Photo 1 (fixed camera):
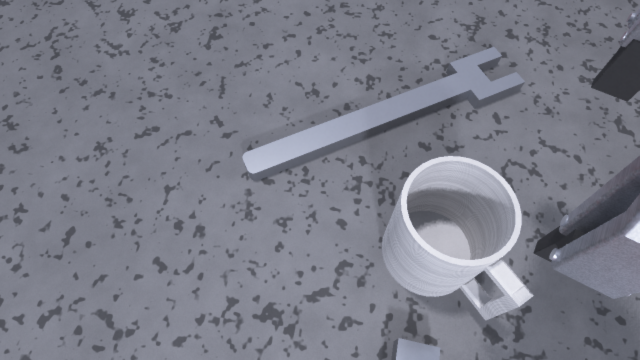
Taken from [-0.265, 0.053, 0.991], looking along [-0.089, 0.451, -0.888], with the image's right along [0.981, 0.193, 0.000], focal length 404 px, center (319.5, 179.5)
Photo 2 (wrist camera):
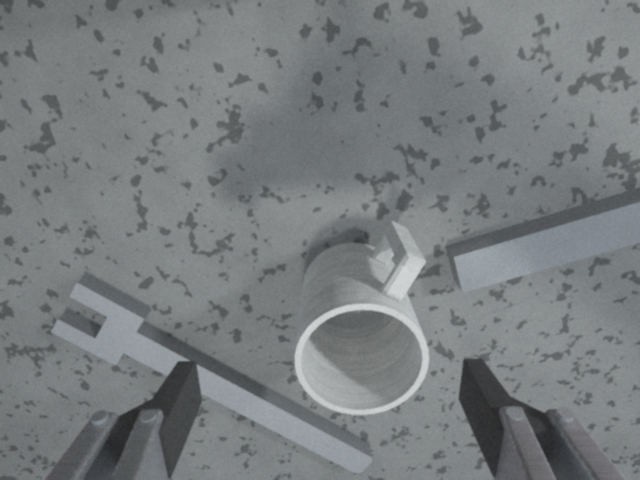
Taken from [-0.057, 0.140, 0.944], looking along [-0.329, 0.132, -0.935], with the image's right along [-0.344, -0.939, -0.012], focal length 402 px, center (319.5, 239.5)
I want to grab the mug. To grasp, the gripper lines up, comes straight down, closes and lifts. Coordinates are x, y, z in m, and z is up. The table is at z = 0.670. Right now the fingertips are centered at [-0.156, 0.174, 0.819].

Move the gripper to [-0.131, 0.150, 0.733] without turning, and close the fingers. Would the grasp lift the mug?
No

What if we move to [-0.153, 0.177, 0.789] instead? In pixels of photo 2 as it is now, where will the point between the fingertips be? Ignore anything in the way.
[319, 330]

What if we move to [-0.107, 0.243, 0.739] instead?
[179, 247]
